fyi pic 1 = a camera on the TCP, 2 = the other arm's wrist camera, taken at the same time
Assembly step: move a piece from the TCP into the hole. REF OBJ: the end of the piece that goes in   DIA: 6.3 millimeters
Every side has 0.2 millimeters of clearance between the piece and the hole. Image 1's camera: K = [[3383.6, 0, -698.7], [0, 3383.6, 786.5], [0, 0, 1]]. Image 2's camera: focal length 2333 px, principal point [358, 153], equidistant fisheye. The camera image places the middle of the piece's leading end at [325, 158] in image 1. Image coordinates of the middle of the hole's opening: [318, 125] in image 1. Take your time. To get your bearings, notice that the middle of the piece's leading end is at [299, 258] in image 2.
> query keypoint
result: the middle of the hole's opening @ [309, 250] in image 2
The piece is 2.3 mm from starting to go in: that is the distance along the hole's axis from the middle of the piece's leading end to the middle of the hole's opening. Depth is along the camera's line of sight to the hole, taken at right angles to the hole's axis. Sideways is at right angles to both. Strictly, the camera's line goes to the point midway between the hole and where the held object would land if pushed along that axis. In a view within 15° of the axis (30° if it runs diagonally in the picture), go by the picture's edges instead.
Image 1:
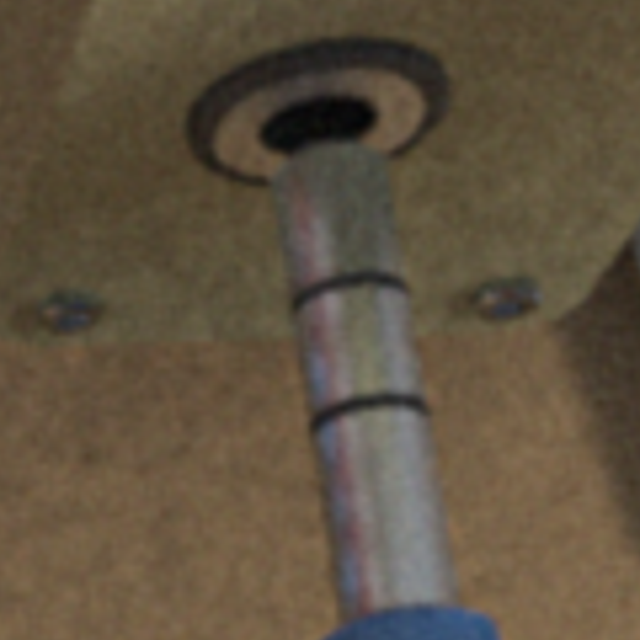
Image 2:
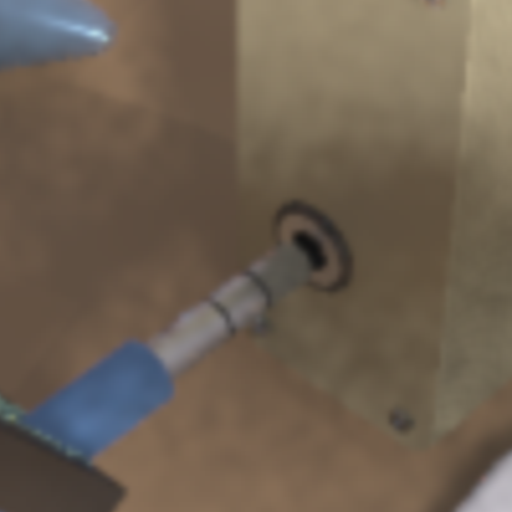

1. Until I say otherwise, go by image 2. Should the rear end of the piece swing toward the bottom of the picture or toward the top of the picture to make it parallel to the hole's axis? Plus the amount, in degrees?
0°
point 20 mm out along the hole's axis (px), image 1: [367, 439]
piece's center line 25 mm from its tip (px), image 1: [390, 559]
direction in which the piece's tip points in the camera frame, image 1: [-0.03, -0.93, 0.35]
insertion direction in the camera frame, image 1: [-0.03, -0.93, 0.35]
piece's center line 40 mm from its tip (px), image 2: [94, 411]
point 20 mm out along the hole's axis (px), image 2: [210, 323]
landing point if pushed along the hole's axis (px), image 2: [310, 249]
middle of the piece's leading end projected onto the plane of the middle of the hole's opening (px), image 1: [320, 124]
